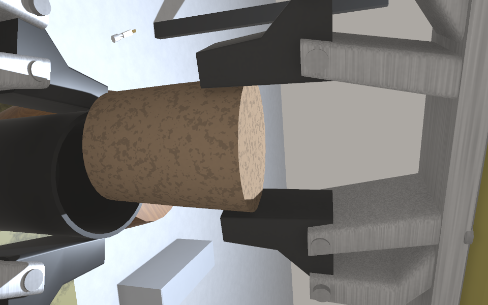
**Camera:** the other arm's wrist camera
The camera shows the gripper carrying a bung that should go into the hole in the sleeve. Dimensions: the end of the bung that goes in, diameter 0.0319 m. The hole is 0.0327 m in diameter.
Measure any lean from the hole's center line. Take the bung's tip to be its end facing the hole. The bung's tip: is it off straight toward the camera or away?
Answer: Toward, by 11°.

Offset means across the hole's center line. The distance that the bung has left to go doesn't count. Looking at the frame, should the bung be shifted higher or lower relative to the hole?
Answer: Lower

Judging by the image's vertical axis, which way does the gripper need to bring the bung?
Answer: Down

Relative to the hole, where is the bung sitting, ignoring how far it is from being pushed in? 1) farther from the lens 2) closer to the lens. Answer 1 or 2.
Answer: 1

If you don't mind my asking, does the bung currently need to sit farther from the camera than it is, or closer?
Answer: closer

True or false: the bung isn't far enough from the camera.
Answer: False
